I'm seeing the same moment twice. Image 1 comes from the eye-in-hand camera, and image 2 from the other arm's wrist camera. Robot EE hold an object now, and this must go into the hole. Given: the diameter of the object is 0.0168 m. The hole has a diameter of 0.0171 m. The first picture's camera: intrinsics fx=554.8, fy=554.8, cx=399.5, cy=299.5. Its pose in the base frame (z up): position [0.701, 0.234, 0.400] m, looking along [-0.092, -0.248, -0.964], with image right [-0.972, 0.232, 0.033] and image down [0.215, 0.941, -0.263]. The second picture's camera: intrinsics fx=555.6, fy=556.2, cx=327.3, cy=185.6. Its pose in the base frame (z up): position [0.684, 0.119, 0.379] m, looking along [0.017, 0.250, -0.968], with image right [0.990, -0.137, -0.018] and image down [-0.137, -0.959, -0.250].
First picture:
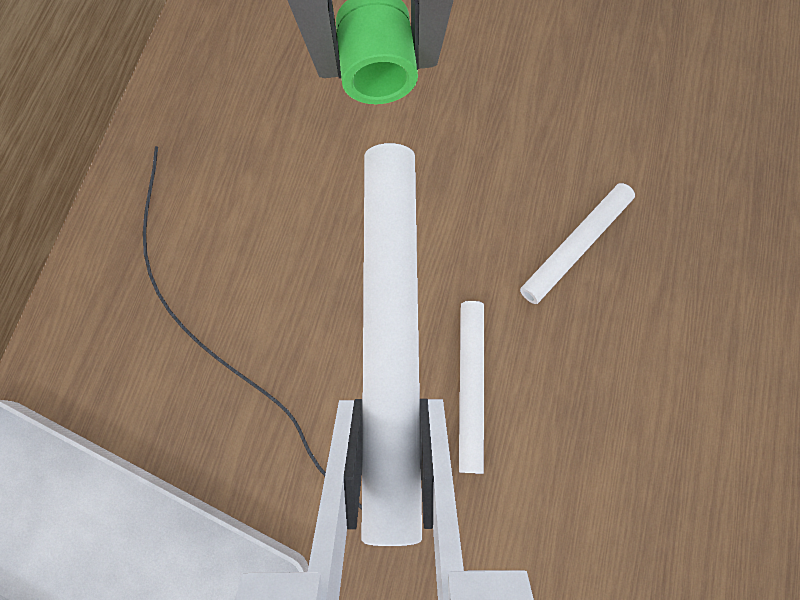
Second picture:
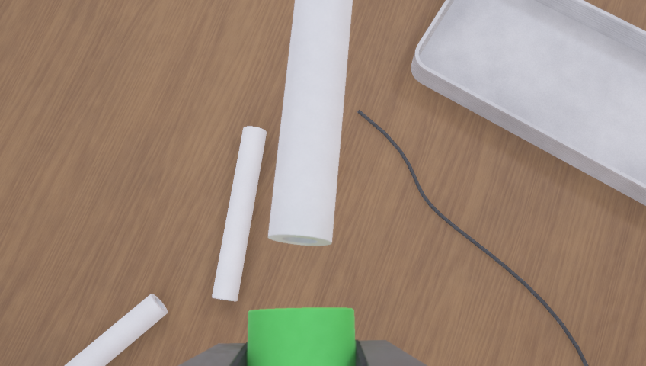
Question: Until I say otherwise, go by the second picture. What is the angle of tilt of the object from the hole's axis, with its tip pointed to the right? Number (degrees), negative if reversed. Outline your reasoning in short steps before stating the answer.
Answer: Tip at [299, 240]
50 mm back along its center line: [317, 65]
If it were straight, that would be at [298, 64]
The difference has a component of 19.0 px to the right
At about 3.53 px/mm, that's 19.0 / 3.53 = 5.4 mm
Its back end leans asin(5.4 / 50) = 6° that way, so its tip points to the left
So: -6

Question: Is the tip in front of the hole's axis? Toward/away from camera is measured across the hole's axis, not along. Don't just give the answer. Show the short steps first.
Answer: The second picture: tip at [299, 240], hole at [301, 309]
The first picture: tip at [389, 156], hole at [380, 81]
Let g be the gap along the axis, d the offset away from the second picture's camera, and s the offset to the right in the second picture
s ≈ -0.2 mm
In the second picture it looks 17.6 mm out along the axis: 1.0 g - 0.03 d = 17.6
In the first picture it looks 23.4 mm out along the axis: 0.8 g + 0.6 d - 0.01 s = 23.4
Solving: g = 18.0 mm, d = 14.9 mm
So: no
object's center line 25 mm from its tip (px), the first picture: [390, 226]
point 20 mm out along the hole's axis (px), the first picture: [387, 137]
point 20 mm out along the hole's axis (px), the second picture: [300, 222]
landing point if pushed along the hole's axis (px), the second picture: [300, 311]
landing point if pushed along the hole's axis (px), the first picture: [383, 109]
